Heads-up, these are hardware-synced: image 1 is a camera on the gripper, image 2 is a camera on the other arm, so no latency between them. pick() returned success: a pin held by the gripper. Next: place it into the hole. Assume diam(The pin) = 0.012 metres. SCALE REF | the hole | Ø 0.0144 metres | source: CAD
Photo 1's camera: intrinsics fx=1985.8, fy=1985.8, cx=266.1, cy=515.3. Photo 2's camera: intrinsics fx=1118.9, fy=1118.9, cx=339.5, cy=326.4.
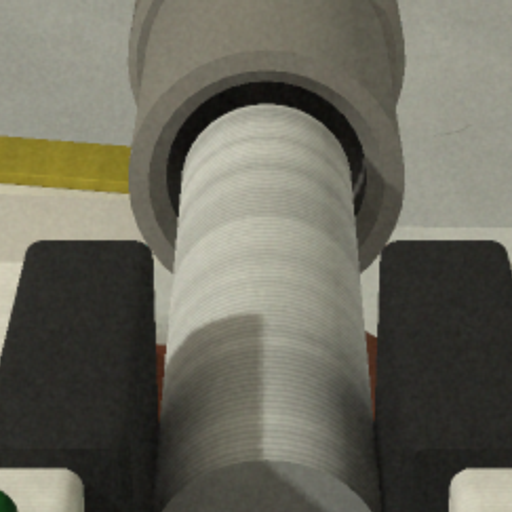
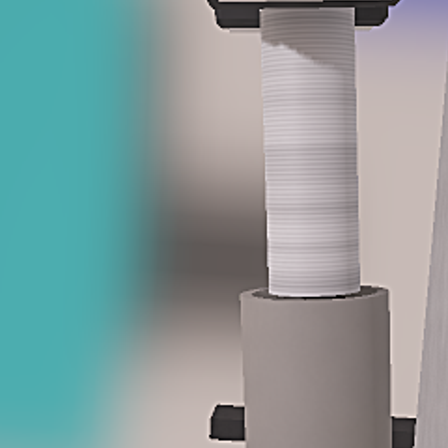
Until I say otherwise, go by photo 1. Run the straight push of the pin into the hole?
Yes. It's lined up and straight, so push it straight in.
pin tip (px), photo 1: (266, 185)
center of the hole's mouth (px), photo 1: (266, 184)
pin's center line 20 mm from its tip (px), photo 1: (266, 311)
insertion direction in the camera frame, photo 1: [0.00, -0.53, 0.84]
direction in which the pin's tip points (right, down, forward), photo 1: [0.00, -0.53, 0.84]
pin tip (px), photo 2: (314, 291)
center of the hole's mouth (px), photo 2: (314, 292)
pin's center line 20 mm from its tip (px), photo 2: (310, 137)
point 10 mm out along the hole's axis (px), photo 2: (312, 216)
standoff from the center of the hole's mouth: 0.2 mm
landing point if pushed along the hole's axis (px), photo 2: (314, 292)
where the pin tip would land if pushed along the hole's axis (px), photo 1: (266, 184)
